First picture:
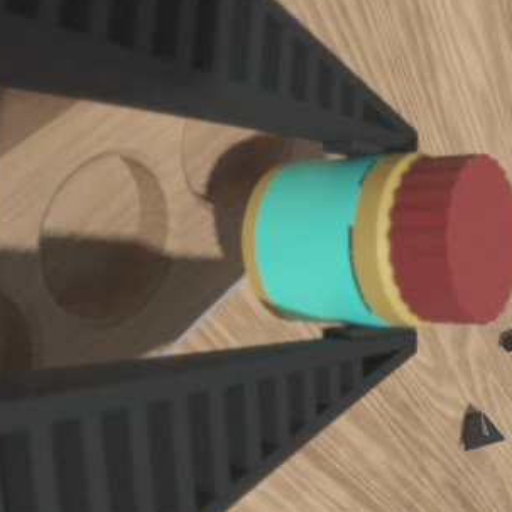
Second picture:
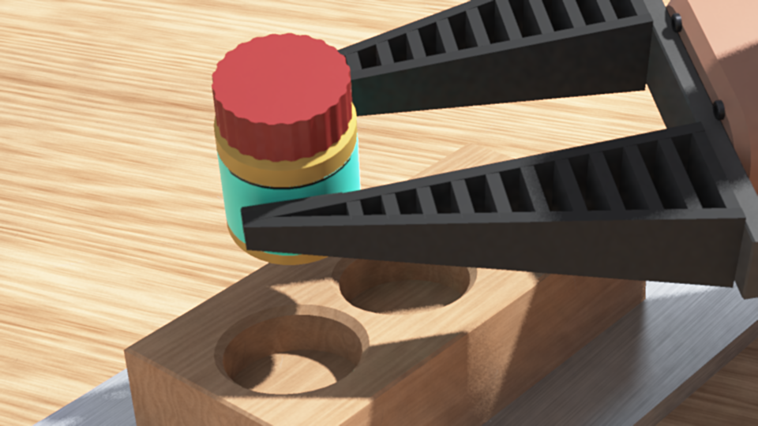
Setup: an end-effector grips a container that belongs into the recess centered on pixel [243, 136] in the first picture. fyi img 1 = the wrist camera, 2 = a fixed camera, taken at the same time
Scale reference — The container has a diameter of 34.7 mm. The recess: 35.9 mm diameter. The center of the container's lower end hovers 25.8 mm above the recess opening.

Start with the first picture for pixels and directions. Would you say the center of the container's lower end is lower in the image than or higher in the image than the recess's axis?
lower

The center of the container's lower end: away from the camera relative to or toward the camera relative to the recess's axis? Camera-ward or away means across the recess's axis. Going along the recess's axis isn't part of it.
toward

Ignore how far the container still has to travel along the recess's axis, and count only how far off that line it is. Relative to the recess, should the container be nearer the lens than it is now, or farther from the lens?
Farther

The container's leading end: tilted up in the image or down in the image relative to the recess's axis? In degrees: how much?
15.8° down

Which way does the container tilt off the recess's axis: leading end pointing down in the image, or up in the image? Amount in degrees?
15.8° down
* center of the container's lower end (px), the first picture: (287, 241)
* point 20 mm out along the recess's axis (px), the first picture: (303, 153)
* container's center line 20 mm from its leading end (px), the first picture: (361, 240)
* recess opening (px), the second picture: (291, 347)
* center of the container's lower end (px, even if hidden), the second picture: (294, 220)
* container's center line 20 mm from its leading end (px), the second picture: (289, 165)
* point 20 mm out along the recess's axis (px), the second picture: (284, 281)
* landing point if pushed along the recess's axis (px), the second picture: (303, 303)
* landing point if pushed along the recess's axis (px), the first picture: (210, 213)
